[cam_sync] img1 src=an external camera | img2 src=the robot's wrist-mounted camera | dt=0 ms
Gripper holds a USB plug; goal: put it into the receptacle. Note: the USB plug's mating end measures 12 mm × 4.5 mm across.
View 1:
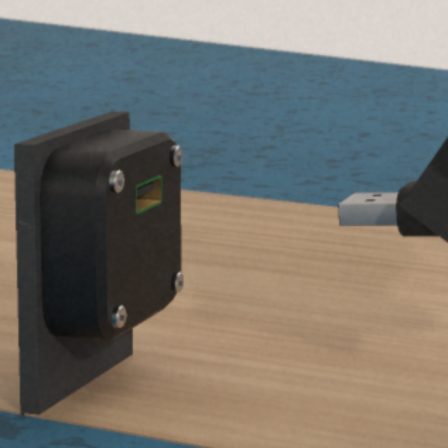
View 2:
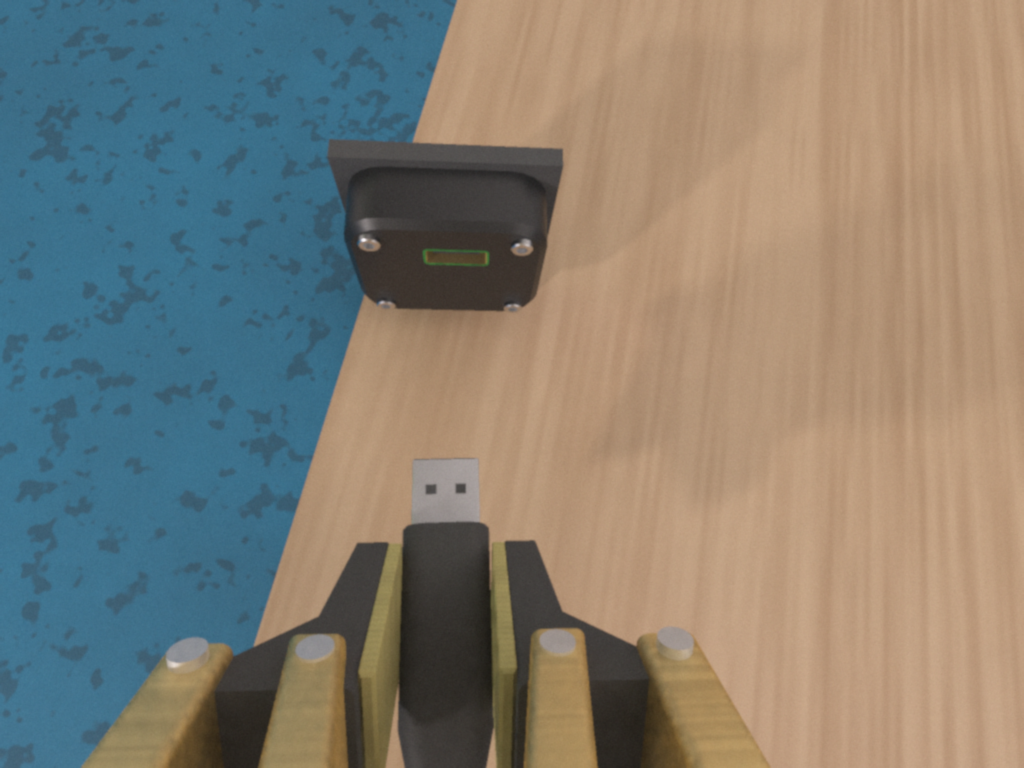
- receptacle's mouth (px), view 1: [148, 194]
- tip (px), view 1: [346, 209]
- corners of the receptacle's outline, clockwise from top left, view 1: [136, 187], [160, 177], [160, 200], [136, 212]
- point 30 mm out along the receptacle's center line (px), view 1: [287, 203]
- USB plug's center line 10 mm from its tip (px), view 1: [395, 208]
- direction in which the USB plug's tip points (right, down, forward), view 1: [-0.97, 0.02, 0.23]
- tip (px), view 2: [446, 461]
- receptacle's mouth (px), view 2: [456, 257]
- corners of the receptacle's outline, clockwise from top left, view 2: [425, 250], [486, 252], [486, 264], [426, 262]
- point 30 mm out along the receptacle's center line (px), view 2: [452, 395]
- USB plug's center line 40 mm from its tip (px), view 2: [446, 702]
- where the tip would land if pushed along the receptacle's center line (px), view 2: [451, 258]
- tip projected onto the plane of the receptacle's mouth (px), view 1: [146, 196]

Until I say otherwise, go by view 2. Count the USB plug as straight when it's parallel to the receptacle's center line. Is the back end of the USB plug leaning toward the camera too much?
Yes

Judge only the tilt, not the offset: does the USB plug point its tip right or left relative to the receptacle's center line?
left

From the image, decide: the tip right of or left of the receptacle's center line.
left

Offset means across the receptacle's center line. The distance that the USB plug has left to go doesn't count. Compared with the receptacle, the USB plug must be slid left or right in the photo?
Right

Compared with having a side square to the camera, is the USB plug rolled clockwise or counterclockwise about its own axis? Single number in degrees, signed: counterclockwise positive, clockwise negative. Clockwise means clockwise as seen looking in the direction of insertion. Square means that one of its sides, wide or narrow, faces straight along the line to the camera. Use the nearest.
+2

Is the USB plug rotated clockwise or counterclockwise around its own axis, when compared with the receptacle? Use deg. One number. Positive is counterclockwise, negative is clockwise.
0

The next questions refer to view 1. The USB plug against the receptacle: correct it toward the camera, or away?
away
